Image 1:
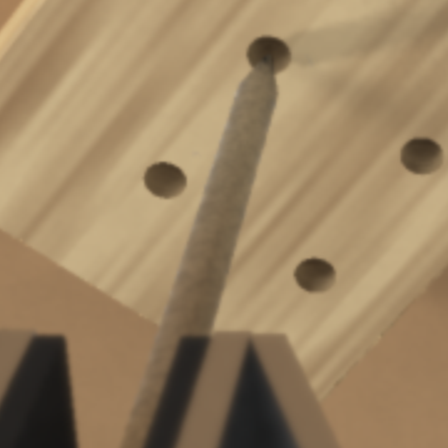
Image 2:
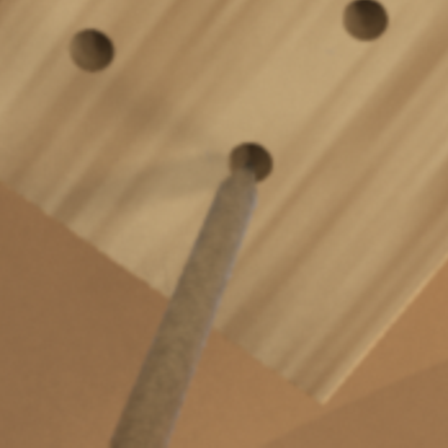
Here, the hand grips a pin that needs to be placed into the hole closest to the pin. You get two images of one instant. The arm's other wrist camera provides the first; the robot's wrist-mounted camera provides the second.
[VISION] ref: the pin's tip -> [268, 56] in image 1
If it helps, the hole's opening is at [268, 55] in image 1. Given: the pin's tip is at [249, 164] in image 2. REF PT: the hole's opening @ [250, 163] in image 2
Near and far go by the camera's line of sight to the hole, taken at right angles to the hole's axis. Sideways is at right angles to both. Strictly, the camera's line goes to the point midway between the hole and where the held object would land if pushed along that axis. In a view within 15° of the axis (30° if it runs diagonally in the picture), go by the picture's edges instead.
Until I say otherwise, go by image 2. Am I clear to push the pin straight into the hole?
Yes. It's lined up and straight, so push it straight in.
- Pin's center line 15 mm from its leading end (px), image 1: [219, 218]
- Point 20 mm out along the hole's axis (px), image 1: [195, 284]
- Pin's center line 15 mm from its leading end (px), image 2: [194, 303]
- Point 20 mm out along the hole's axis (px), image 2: [176, 360]
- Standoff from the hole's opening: 0.2 mm
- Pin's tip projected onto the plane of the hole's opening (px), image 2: [250, 163]
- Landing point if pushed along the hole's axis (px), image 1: [269, 55]
